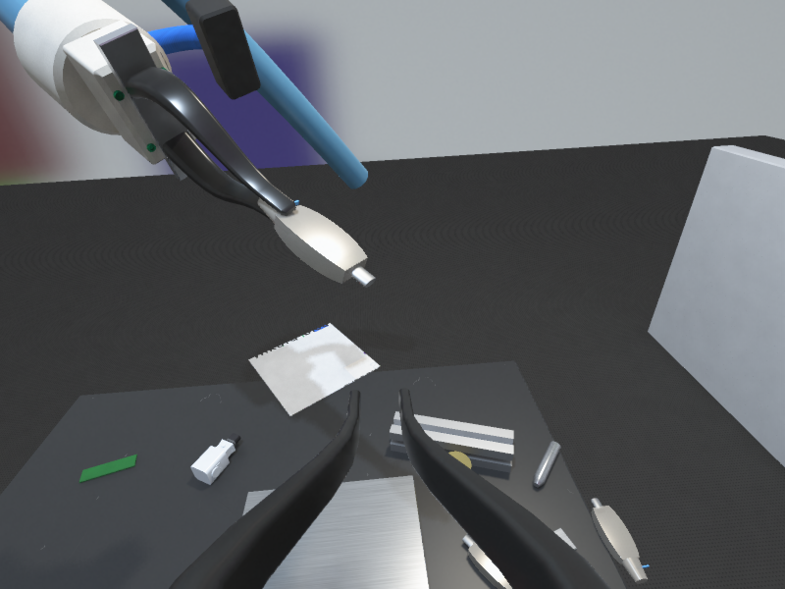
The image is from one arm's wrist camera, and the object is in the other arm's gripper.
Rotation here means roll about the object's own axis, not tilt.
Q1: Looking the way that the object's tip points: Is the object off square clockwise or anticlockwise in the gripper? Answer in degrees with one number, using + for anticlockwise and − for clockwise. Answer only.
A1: 21
